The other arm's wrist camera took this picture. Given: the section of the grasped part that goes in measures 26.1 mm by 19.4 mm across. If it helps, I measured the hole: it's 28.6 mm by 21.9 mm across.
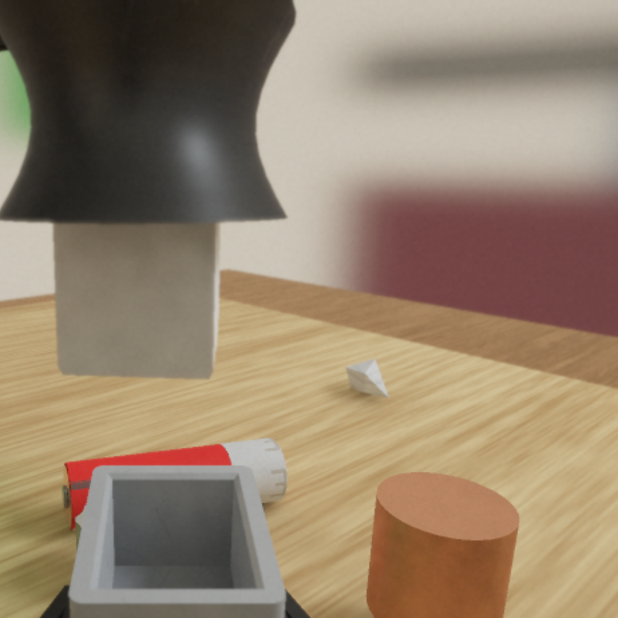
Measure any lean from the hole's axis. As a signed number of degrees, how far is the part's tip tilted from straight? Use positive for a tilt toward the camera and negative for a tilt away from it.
+6°
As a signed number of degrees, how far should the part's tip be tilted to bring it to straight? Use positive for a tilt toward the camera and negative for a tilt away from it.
-6°
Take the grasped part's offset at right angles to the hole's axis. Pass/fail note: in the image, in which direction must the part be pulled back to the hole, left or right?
Right
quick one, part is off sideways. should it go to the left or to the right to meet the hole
to the right
